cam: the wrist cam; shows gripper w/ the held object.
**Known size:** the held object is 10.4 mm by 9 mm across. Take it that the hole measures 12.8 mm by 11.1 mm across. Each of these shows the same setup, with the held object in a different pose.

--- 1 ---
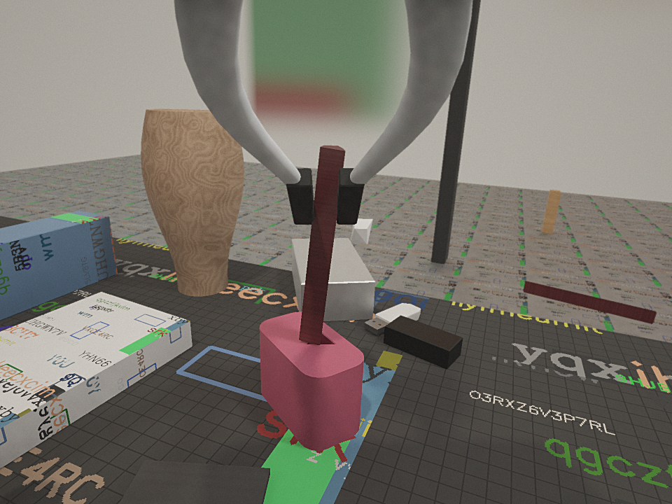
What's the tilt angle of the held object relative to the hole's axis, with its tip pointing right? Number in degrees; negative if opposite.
-5

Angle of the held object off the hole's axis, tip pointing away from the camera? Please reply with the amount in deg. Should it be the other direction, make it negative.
1

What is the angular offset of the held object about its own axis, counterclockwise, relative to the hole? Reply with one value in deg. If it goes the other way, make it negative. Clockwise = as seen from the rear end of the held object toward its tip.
-19

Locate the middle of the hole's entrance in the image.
(321, 339)

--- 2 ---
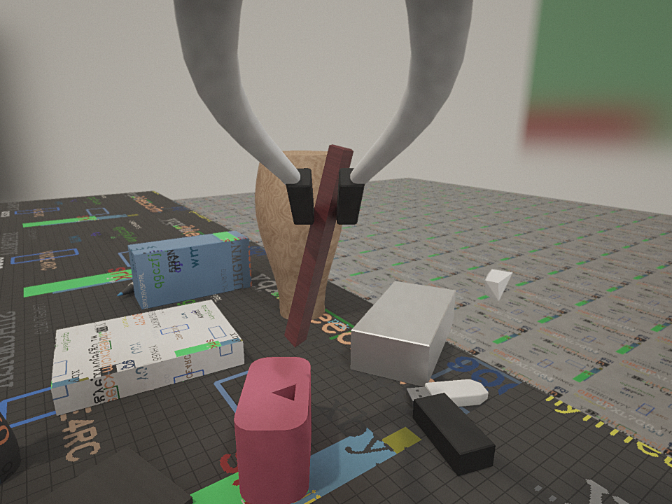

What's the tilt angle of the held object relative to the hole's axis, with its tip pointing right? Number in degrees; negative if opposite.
-14

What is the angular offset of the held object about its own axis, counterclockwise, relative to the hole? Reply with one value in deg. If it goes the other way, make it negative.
-27

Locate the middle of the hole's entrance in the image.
(286, 391)

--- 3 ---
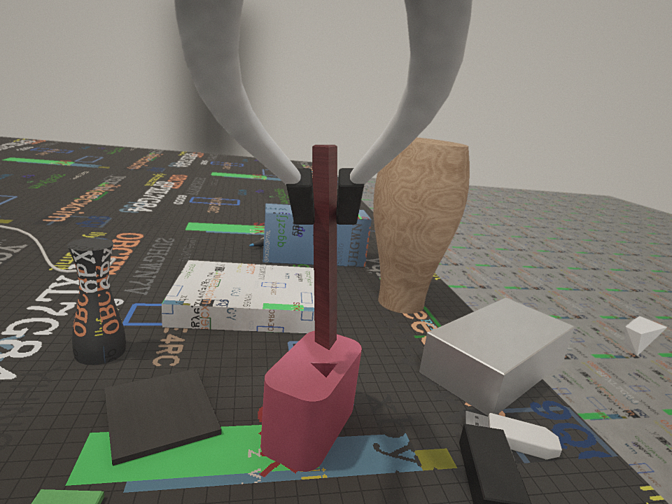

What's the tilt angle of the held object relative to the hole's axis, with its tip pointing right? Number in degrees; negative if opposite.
6

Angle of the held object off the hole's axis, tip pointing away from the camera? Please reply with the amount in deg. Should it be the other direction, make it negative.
-2

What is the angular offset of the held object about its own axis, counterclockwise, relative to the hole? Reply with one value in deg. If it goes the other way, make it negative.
4

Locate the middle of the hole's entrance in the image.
(324, 367)

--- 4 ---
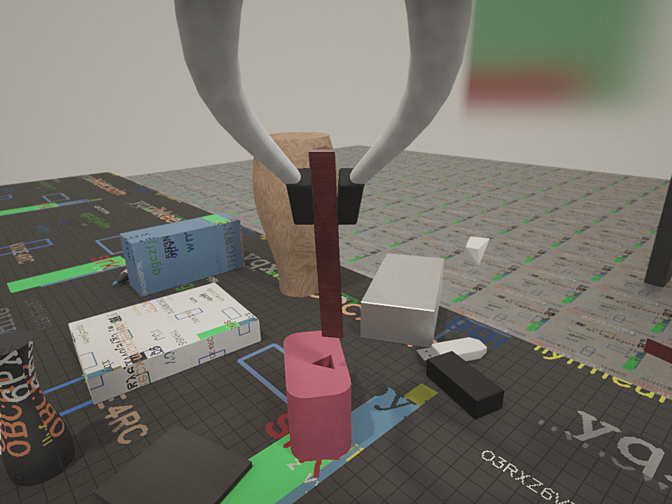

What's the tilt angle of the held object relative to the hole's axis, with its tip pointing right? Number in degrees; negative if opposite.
2

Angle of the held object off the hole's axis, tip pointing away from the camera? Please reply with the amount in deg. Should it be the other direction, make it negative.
5

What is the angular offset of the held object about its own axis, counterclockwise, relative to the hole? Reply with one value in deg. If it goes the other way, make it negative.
10

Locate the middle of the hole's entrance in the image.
(325, 361)

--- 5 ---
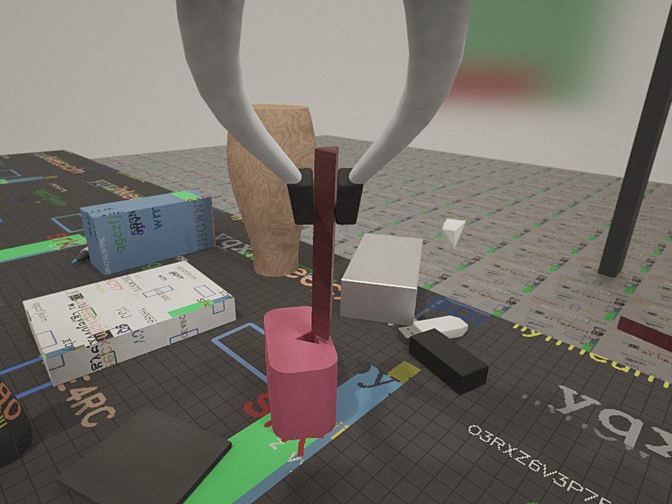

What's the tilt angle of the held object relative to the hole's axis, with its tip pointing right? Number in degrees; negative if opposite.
-1

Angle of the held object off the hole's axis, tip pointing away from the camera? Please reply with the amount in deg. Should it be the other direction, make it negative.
4

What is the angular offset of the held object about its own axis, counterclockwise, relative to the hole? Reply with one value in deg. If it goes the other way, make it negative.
-18

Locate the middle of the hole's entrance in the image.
(309, 337)

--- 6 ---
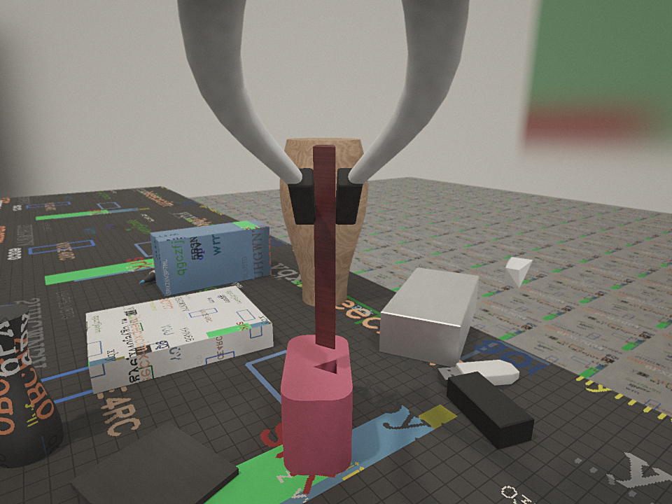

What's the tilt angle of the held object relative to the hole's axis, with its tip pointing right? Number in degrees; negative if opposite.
0

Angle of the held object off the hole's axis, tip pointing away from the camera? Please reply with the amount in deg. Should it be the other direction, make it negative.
0

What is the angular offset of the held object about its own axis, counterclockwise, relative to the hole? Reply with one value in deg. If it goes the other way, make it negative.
0

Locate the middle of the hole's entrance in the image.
(328, 366)

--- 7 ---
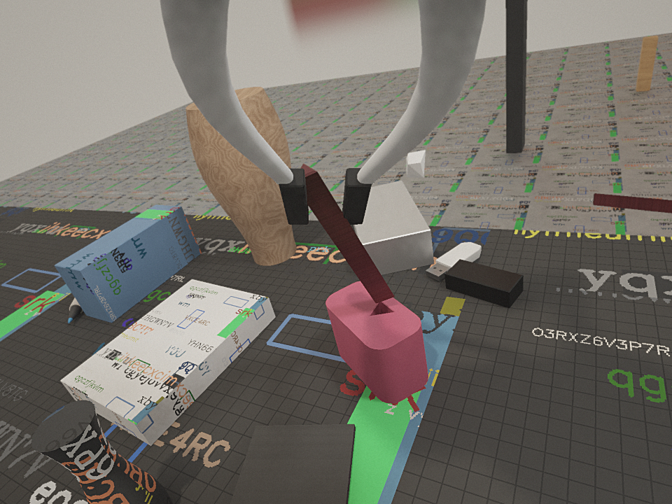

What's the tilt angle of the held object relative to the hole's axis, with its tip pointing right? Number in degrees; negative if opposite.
14

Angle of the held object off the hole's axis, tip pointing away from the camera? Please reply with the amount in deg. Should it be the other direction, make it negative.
17

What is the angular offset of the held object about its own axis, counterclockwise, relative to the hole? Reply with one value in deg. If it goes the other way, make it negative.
1

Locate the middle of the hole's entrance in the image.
(381, 309)

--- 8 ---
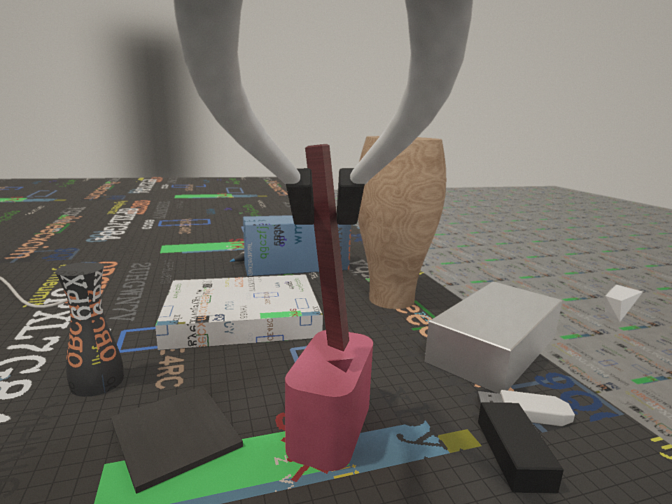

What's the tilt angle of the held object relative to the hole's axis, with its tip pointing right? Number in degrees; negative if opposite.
8

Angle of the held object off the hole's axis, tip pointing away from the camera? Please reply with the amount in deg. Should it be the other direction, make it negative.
-3

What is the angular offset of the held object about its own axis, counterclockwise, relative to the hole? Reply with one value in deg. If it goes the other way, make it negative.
1

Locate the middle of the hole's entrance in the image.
(342, 363)
